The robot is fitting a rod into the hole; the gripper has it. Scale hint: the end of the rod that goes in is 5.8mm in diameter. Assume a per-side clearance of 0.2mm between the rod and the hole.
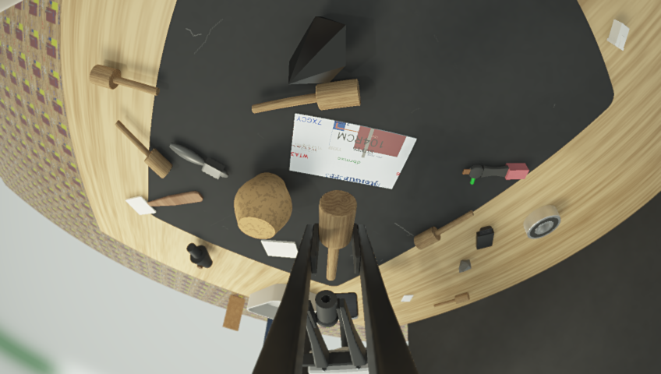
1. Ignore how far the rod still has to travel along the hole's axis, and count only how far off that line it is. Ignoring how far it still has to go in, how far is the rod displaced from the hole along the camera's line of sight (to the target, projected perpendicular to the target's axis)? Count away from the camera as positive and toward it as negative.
+4 mm
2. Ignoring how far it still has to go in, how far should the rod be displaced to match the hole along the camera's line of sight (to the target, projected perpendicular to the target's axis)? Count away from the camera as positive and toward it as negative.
-4 mm
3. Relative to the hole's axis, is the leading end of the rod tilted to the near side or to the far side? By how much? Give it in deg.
6° to the far side
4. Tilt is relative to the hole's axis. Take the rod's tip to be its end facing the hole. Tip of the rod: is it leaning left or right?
Left.
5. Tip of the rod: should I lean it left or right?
Right.
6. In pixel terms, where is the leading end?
x=330, y=276
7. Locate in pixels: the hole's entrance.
x=326, y=298
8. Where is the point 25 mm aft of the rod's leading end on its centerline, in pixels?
x=333, y=256
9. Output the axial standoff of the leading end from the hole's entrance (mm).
23
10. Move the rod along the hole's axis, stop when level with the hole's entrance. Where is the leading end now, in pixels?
x=331, y=294
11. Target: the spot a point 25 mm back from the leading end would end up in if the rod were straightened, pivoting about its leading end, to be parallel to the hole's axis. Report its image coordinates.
x=330, y=252
